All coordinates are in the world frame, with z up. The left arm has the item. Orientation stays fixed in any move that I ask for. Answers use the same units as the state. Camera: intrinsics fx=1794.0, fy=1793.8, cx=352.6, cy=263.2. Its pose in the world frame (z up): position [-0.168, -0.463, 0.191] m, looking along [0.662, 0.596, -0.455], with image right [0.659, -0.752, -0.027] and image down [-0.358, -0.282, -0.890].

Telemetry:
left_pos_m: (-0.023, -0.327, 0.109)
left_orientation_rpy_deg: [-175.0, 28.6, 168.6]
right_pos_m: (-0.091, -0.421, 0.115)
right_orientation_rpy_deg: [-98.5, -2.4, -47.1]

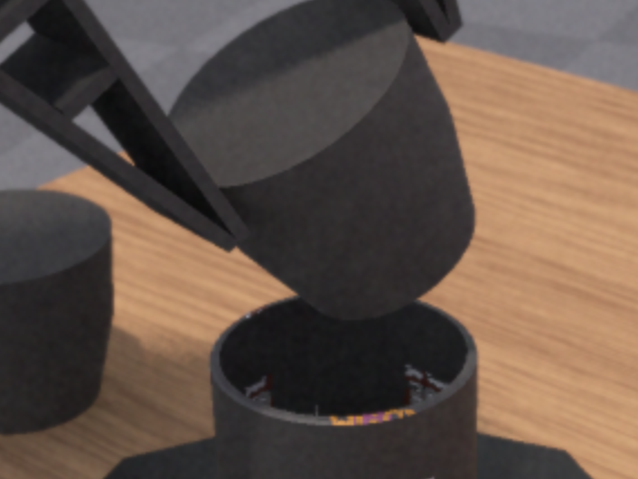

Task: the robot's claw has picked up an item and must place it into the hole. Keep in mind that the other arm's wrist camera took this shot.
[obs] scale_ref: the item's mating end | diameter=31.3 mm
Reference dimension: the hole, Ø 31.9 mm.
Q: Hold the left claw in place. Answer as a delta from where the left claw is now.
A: (0.000, 0.000, 0.000)
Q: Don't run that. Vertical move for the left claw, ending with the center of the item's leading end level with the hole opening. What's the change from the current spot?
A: (0.000, 0.000, -0.012)
